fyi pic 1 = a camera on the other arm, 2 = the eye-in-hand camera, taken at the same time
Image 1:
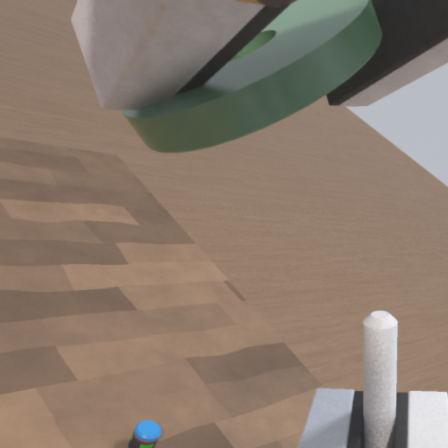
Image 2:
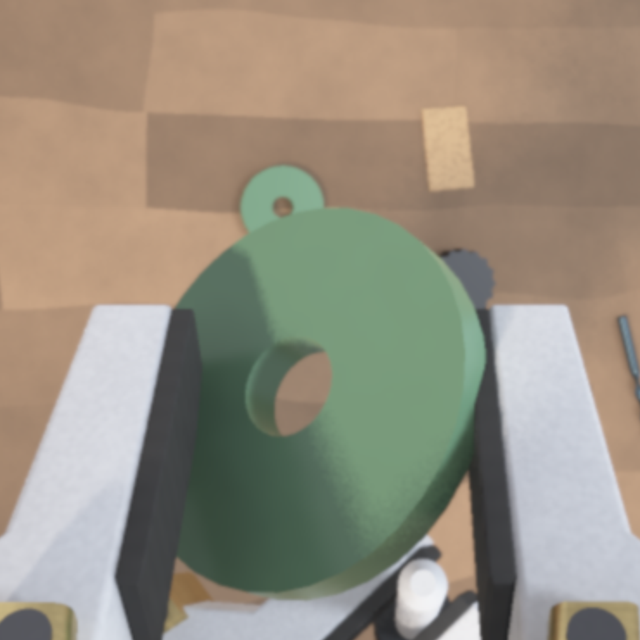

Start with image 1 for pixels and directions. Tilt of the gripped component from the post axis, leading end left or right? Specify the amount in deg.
Right, 23°

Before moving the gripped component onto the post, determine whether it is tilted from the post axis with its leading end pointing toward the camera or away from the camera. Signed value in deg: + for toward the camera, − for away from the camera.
-18

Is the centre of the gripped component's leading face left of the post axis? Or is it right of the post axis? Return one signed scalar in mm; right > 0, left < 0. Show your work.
Leading end at (262, 81), post at (380, 314)
Gap along the axis ≈ 38.9 mm
Pushed straight on, it lands at (279, 312)
Its miss has a component of 100.5 px left
Scale that way ≈ 5.52 px/mm
Offset = 100.5 / 5.52 = 18.2 mm
Answer: -18.2
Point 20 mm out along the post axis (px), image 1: (380, 206)
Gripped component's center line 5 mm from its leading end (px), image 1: (245, 49)
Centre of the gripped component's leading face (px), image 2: (316, 399)
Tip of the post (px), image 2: (423, 583)
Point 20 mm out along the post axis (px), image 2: (428, 561)
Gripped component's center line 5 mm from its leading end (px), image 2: (290, 386)
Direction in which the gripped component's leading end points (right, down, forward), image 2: [0.48, 0.46, 0.75]
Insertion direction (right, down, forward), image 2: [-0.01, 0.48, 0.88]
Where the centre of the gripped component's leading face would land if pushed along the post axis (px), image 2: (331, 477)

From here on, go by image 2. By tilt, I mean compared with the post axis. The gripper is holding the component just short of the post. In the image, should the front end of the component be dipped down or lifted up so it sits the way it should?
up

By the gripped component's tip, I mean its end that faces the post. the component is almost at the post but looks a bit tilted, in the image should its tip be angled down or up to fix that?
its tip should be angled up.
